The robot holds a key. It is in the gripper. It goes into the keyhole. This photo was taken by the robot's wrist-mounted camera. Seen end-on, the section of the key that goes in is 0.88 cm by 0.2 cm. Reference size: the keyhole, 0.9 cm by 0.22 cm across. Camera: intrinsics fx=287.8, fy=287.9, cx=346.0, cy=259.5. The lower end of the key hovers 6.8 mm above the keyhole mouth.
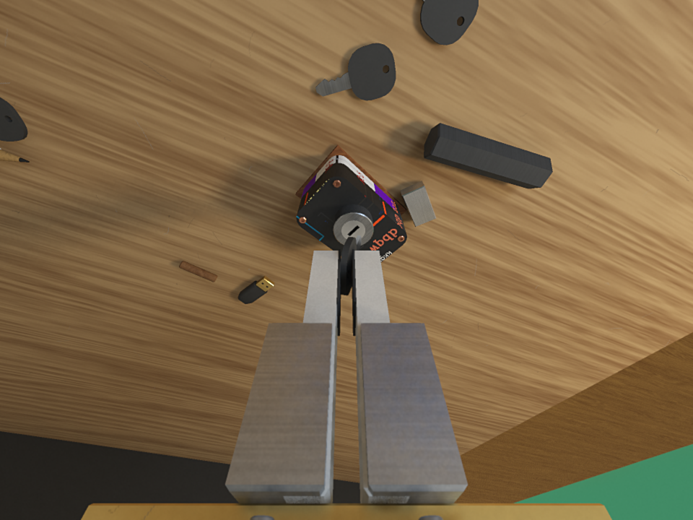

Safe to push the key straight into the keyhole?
Not yet. Swing the key's back end 11° to the right and 13° away from the viewer, pivoting on its tip. Turn it 43° clockwise, as seen from its back end. Shift the key 4 mm to the left and 3 mm toward the viewer. Then slide it straight in.
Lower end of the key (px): (359, 240)
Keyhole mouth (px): (353, 230)
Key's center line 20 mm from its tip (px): (353, 254)
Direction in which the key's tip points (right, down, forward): [0.20, -0.43, 0.88]
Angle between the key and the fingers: 17°
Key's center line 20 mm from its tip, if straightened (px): (361, 261)
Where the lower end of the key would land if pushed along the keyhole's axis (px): (359, 234)
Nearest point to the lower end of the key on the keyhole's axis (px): (353, 236)
